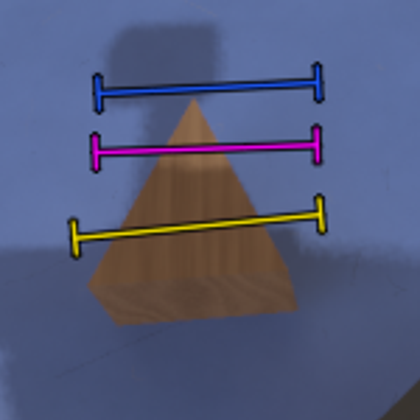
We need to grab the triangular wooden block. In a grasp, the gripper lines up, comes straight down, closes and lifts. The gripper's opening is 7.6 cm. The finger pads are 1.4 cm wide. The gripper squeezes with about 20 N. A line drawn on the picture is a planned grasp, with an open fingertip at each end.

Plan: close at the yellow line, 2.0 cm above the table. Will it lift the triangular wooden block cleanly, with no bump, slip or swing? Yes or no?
Yes
